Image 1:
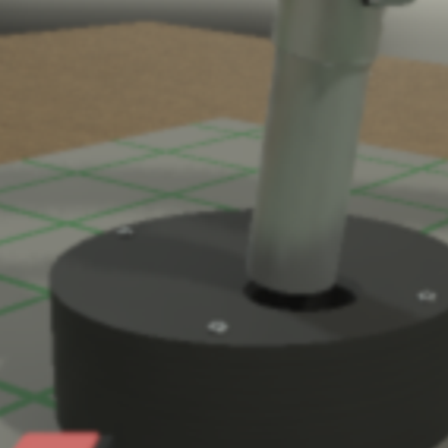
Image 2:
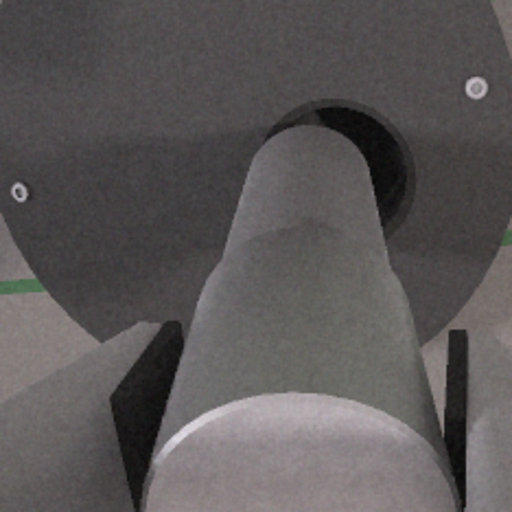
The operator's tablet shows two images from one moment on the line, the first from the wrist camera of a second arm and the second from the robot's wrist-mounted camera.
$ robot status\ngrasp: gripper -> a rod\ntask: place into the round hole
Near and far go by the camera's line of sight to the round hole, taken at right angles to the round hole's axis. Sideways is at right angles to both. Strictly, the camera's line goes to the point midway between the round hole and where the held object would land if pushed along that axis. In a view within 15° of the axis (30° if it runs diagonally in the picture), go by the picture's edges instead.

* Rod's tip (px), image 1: (290, 272)
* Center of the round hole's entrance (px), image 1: (303, 290)
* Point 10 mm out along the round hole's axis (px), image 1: (304, 254)
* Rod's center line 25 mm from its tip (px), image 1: (304, 185)
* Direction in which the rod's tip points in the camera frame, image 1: [-0.19, 0.91, 0.37]
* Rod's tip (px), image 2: (309, 186)
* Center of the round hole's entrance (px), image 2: (335, 178)
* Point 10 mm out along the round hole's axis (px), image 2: (327, 194)
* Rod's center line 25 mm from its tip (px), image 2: (307, 229)
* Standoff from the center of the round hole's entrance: 4 mm
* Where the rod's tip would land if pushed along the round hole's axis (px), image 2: (312, 180)
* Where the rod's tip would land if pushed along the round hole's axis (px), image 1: (290, 286)
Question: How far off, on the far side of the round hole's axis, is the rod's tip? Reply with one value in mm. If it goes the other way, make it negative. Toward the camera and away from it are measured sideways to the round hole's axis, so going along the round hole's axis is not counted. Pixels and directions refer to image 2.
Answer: 3
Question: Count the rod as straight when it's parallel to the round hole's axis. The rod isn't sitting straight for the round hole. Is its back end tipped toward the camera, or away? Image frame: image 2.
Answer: Toward
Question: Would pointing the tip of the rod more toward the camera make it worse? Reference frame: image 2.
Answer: No
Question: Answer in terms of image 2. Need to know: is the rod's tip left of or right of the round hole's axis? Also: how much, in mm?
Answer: 4 mm left
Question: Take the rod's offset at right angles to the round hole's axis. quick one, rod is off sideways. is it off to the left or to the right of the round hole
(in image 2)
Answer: to the left
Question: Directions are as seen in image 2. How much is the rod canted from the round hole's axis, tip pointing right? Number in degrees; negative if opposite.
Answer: -8.2
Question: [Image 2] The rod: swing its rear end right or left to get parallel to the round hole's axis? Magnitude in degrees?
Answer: 8.2 degrees left
